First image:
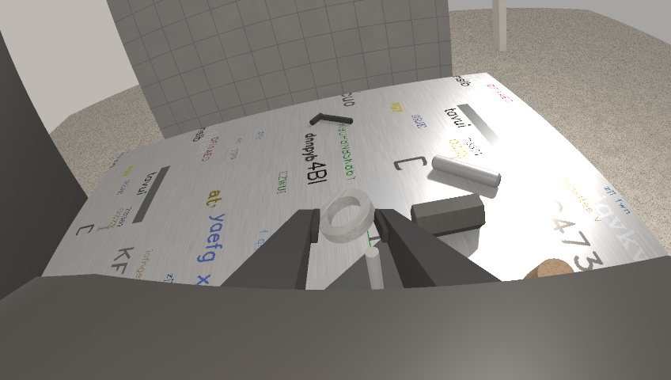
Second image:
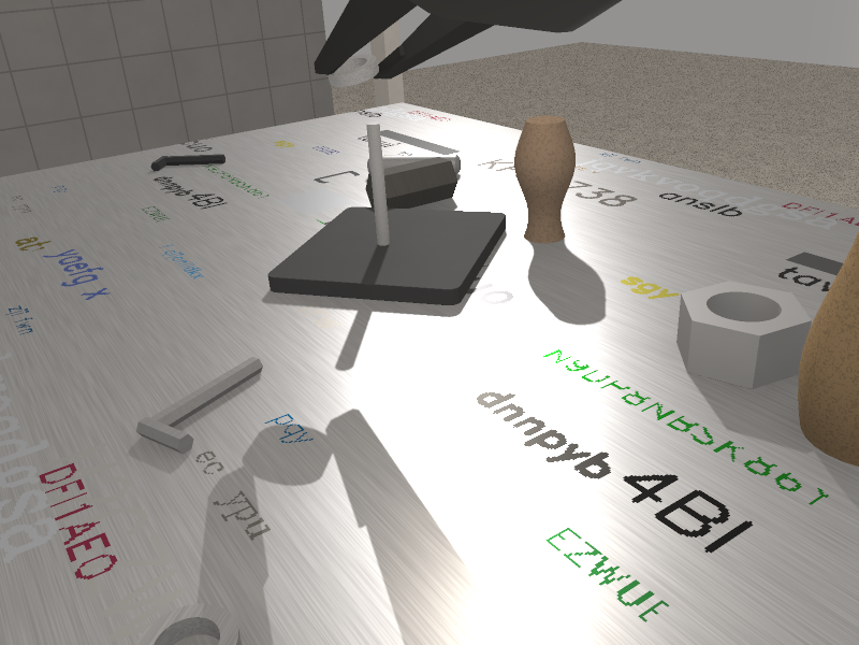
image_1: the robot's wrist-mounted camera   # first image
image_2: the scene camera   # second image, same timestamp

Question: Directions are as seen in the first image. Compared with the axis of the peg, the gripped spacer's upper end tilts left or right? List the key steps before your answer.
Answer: Lower end at (348, 219)
10 mm back along its center line: (337, 203)
If it were straight, that would be at (343, 200)
The difference has a component of 6.6 px left
At about 2.69 px/mm, that's 6.6 / 2.69 = 2.5 mm
Its upper end leans asin(2.5 / 10) = 14° that way, so its lower end points right
Final answer: Left

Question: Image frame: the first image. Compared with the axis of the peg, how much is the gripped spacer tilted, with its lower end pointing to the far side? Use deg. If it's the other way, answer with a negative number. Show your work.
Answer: Lower end at (348, 219)
10 mm back along its center line: (337, 203)
If it were straight, that would be at (343, 200)
The difference has a component of 0.8 px to the near side
At about 1.74 px/mm, that's 0.8 / 1.74 = 0.5 mm
Its upper end leans asin(0.5 / 10) = 3° that way, so its lower end points to the far side
Final answer: 3

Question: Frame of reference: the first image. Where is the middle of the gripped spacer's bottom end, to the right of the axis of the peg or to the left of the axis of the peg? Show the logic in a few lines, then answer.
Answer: Lower end at (348, 219), peg at (371, 251)
Gap along the axis ≈ 21.7 mm
Pushed straight on, it lands at (355, 254)
Its miss has a component of 16.1 px left
Scale that way ≈ 2.29 px/mm
Offset = 16.1 / 2.29 = 7.0 mm
Final answer: Left
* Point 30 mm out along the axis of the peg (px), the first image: (363, 200)
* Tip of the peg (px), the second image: (373, 123)
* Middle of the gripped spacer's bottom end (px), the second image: (354, 76)
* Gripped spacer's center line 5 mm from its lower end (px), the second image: (351, 65)
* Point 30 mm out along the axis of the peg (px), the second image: (366, 55)
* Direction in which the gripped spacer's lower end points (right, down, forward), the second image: [0.23, 0.78, 0.59]
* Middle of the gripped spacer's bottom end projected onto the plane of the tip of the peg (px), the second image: (359, 126)

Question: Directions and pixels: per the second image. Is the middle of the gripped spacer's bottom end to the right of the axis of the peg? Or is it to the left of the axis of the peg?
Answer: Left

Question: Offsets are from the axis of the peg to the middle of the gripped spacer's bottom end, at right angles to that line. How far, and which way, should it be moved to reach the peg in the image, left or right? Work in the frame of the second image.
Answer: 6.2 mm right

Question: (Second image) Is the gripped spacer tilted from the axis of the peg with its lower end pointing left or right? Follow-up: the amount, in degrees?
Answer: Right, 11°

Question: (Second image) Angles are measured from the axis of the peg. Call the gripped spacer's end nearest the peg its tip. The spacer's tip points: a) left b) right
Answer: b
